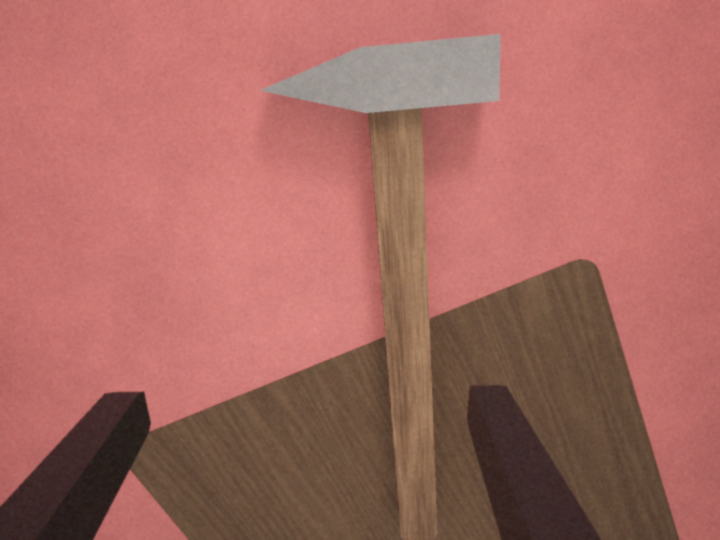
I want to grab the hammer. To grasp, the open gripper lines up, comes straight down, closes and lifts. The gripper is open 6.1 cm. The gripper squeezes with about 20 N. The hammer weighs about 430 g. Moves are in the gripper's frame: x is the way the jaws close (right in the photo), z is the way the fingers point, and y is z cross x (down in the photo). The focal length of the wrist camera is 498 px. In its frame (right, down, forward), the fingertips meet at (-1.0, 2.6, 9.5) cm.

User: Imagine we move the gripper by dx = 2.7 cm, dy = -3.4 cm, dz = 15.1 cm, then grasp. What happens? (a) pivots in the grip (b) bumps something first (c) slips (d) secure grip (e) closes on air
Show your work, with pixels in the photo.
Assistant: Open fingertips: (325, 126) and (462, 123)
Their height above the table: 0.9 cm
Way in: clear.
The fingers overlap it by 0.9 cm from their tips.
Width at the pads: 2.2 cm
Once gripped, the pads press on it head-on.
Weight: about 430 g
Center of mass: (401, 126), 0.1 cm horizontally from the middle of where it's gripped
The pads can hold that.
Answer: d

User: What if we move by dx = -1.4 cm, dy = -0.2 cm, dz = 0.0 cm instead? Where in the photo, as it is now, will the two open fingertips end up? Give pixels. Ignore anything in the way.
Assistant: (72, 401) and (395, 395)

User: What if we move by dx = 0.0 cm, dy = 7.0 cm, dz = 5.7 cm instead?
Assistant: (246, 467) and (420, 464)

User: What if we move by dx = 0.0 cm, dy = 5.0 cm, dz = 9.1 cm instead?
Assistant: (258, 363) and (411, 360)

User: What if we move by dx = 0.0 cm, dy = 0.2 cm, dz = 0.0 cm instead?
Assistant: (149, 417) and (467, 411)

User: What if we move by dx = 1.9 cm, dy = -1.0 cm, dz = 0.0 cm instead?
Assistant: (243, 358) and (577, 352)

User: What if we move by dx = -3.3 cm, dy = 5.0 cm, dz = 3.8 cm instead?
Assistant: (114, 463) and (318, 459)

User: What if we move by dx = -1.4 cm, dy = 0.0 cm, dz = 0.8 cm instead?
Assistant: (96, 384) and (393, 378)
